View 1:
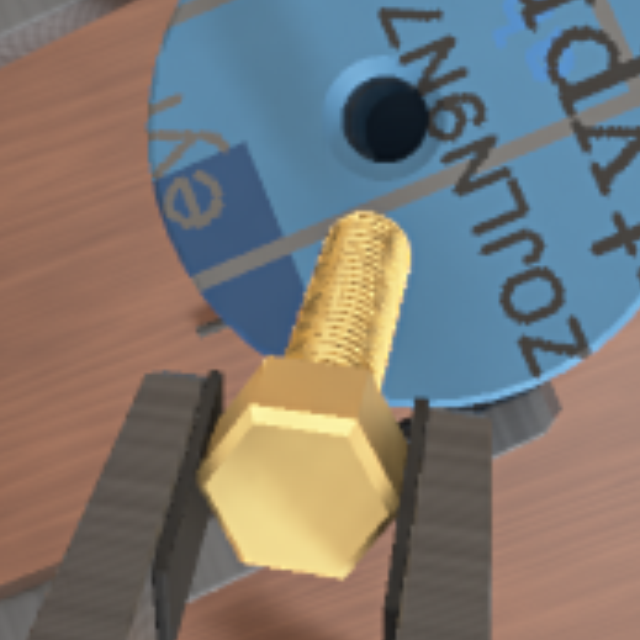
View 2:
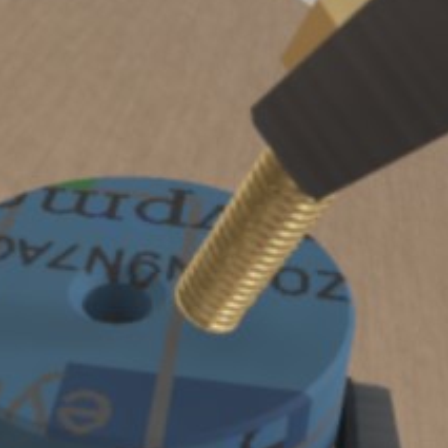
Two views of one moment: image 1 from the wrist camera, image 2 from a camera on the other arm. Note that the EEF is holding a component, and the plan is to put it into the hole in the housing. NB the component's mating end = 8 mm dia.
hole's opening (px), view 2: (117, 292)

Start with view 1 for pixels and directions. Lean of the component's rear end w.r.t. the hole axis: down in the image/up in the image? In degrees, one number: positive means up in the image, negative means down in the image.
-24

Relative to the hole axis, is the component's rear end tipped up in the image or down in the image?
down
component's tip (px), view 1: (367, 250)

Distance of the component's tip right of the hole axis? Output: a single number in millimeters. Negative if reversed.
-1.1

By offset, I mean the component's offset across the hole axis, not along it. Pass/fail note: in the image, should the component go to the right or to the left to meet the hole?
To the right
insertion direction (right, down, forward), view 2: [-0.02, 0.88, 0.48]
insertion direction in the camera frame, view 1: [0.16, 0.12, 0.98]
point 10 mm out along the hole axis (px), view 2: (118, 220)
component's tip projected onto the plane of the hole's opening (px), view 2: (204, 333)
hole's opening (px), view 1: (383, 118)
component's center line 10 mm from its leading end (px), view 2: (247, 246)

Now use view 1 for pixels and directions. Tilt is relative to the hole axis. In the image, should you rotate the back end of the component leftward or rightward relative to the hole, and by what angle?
Rightward, 2°

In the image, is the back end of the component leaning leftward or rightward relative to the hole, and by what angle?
Leftward, 2°
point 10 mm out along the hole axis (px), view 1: (371, 111)

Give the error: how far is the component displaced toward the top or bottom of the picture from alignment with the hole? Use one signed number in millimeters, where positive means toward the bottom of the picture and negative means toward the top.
+12.1 mm

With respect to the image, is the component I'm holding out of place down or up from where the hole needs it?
down
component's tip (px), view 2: (206, 303)
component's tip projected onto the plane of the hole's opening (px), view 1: (372, 249)
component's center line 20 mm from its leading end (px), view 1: (335, 360)
